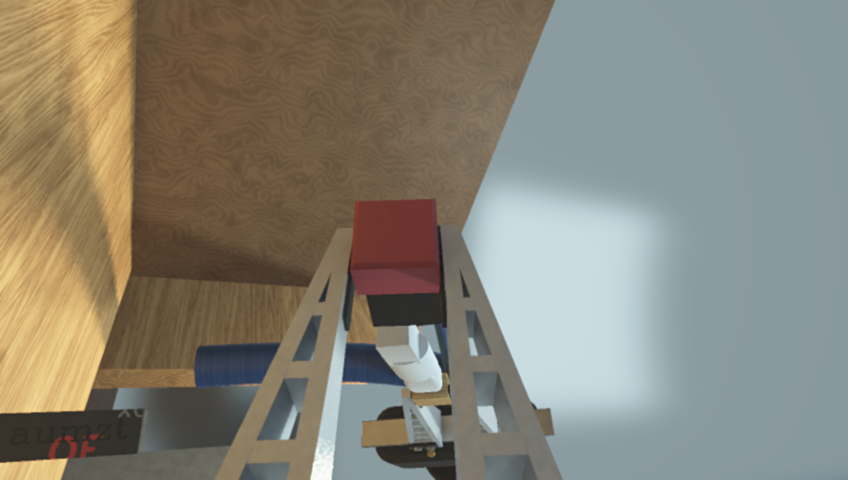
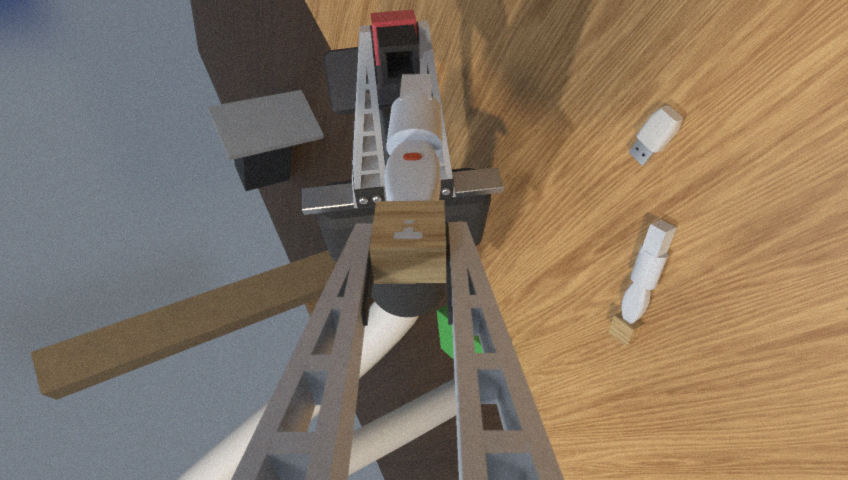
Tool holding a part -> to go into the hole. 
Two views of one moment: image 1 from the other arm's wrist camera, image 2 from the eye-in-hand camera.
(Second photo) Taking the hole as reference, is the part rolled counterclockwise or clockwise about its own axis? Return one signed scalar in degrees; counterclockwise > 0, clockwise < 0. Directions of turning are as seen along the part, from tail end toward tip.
0
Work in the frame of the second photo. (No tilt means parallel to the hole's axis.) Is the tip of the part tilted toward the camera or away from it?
away
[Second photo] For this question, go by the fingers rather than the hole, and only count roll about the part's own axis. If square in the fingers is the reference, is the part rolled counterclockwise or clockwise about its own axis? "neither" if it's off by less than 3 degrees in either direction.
neither
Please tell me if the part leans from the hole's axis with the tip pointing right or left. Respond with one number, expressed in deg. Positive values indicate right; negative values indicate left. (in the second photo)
7
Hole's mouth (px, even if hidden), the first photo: (402,299)
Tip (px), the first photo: (392,330)
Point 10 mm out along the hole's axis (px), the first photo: (404,316)
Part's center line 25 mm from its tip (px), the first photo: (407,353)
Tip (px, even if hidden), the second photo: (417,87)
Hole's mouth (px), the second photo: (400,64)
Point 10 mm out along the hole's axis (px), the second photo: (403,76)
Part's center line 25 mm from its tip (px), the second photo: (415,119)
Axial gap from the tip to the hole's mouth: 19.5 mm
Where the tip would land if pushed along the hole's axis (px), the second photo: (410,63)
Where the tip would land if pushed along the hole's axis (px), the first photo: (387,299)
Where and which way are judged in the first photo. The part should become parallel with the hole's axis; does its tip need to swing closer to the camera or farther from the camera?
Farther
